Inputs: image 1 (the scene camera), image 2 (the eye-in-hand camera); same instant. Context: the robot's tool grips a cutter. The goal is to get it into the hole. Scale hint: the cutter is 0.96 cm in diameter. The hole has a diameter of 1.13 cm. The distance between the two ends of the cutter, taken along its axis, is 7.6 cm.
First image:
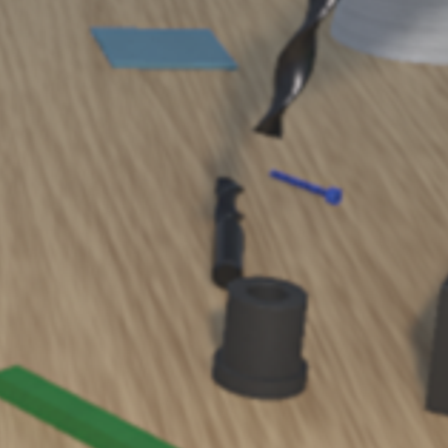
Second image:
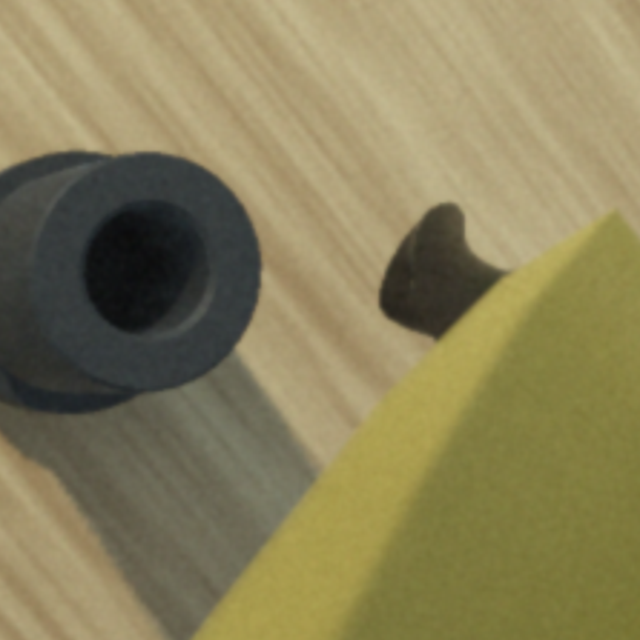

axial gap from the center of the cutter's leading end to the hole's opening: 41 mm
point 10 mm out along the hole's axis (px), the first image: (271, 255)
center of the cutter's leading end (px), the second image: (422, 261)
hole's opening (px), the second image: (149, 270)

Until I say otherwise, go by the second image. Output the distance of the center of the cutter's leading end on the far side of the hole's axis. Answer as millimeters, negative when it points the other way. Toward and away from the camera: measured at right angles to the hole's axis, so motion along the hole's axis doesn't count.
+6

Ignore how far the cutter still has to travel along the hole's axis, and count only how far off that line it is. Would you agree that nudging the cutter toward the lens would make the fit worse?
No
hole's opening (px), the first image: (268, 291)
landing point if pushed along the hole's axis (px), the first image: (251, 283)
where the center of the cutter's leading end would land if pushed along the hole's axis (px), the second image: (212, 285)
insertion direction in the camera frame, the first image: [-0.06, 0.95, 0.29]
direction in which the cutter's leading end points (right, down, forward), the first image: [-0.33, 0.92, 0.23]
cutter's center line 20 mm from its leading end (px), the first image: (295, 63)

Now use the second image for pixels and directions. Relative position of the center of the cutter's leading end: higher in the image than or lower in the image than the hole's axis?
lower

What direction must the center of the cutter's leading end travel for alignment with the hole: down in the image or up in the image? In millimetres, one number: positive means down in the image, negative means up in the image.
-2
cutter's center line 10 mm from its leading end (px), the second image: (461, 284)
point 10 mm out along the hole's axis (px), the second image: (191, 264)
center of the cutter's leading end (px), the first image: (267, 134)

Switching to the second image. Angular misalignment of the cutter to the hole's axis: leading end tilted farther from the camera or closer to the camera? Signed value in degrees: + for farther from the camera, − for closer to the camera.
+12

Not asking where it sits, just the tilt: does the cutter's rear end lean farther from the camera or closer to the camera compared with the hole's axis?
closer

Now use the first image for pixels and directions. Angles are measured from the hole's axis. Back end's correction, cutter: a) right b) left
b

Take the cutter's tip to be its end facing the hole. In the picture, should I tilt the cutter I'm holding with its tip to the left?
No
